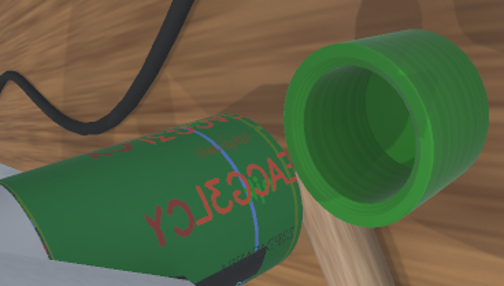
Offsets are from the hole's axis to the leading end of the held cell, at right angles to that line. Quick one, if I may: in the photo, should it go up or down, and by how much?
Up, 1.2 mm
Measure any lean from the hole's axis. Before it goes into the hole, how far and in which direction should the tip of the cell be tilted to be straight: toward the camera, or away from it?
3.2° toward the camera
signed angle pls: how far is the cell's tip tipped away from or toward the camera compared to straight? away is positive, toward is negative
+3.2°
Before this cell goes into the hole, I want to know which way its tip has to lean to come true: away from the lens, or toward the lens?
Toward the lens
